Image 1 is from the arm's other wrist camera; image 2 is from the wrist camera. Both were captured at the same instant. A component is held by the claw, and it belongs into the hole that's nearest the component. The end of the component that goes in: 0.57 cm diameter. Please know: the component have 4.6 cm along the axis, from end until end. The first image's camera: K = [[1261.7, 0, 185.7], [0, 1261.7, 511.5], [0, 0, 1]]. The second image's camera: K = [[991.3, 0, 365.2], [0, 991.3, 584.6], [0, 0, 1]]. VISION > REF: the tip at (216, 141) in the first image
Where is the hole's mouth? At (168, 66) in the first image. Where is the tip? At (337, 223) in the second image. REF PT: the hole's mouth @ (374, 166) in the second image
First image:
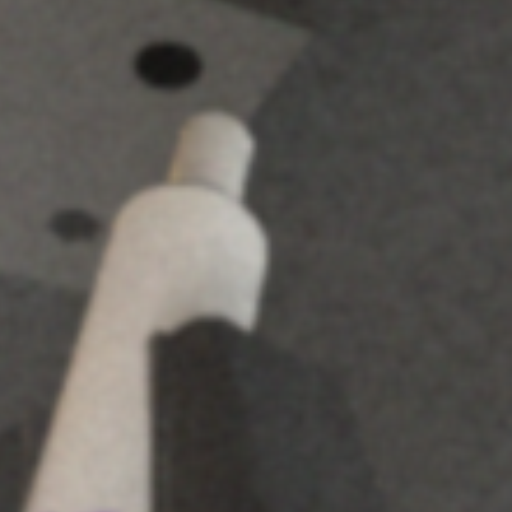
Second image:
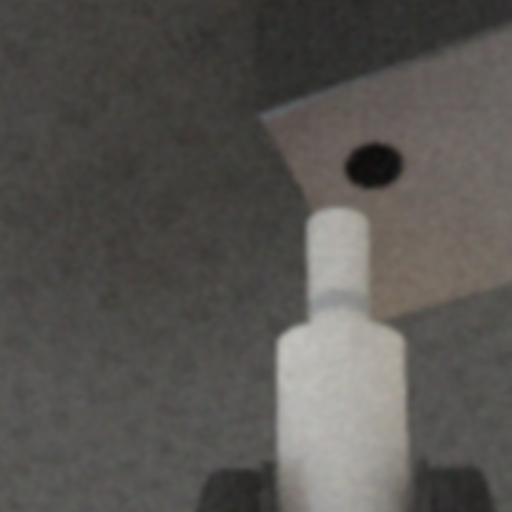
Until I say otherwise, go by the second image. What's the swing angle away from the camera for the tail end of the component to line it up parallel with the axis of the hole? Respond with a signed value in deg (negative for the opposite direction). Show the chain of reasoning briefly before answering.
If it were straight, the component would be seen about 45° from end-on
It's seen about 60° from end-on
Its tail end leans 60 - 45 = 15° farther from the camera, so its tip points closer to the camera
Answer: -15
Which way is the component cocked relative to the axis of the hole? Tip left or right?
Right
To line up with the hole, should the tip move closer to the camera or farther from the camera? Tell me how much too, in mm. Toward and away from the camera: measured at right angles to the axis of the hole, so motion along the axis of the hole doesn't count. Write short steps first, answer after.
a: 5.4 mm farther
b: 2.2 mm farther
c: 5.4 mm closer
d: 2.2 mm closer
The second image: tip at (337, 223), hole at (374, 166)
The first image: tip at (216, 141), hole at (168, 66)
Let g be the gap along the axis, d the offset away from the second image's camera, and s the offset to the right in the second image
s ≈ -4.0 mm
In the second image it looks 4.5 mm out along the axis: 0.68 g + 0.74 d + 0.02 s = 4.5
In the first image it looks 5.6 mm out along the axis: 0.75 g - 0.41 d + 0.53 s = 5.6
Solving: g = 9.1 mm, d = -2.2 mm
Answer: b
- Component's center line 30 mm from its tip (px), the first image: (143, 426)
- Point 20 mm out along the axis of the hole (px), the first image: (162, 266)
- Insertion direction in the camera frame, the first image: [0.02, -0.93, 0.38]
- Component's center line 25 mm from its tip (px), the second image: (344, 480)
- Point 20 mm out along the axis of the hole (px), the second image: (390, 326)
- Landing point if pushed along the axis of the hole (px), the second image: (332, 153)
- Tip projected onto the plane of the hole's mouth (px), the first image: (217, 52)
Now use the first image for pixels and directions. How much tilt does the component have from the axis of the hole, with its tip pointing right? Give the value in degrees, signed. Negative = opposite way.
10
